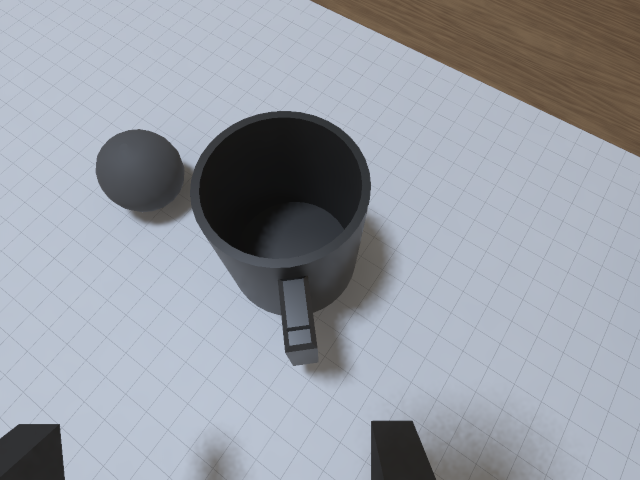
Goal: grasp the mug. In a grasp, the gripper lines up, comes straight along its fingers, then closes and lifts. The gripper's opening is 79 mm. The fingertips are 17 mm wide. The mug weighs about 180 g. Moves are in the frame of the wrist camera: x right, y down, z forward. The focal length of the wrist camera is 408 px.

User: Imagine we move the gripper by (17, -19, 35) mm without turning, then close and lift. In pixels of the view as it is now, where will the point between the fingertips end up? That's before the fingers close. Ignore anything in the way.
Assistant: (292, 344)

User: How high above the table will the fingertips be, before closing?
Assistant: 75 mm

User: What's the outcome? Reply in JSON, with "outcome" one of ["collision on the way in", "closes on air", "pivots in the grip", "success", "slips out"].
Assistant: {"outcome": "closes on air"}

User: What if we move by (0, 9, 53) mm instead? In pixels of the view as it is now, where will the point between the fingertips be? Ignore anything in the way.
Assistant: (251, 404)

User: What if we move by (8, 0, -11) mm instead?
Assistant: (241, 477)

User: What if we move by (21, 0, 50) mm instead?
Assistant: (305, 384)

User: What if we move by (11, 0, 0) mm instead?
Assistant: (258, 452)
